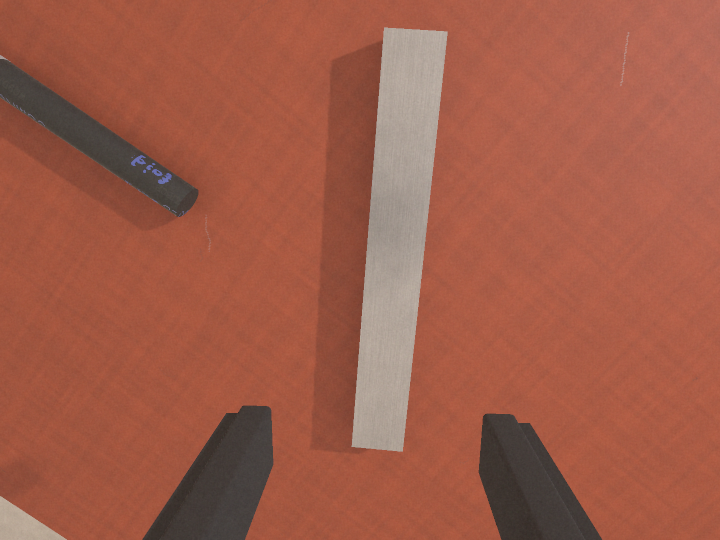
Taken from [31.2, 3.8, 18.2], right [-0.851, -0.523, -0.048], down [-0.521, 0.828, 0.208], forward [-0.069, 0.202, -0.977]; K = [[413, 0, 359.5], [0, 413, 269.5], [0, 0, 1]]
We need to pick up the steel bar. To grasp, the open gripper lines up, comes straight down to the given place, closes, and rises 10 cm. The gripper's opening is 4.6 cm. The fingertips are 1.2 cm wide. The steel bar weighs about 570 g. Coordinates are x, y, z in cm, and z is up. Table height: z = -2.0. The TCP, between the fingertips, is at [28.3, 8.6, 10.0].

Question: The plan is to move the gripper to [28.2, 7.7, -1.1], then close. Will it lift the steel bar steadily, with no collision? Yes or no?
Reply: Yes

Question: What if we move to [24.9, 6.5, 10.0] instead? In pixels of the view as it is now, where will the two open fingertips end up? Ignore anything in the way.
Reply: [454, 442] and [670, 450]

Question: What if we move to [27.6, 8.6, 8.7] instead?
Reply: [310, 422] and [492, 429]

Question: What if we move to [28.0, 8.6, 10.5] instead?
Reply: [281, 458] and [500, 467]

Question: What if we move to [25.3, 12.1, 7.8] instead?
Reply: [322, 529] and [478, 536]

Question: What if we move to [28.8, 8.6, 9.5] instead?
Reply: [260, 413] and [458, 420]

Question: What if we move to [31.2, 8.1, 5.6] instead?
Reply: [238, 298] and [382, 301]

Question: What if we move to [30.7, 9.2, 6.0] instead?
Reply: [228, 340] and [373, 344]
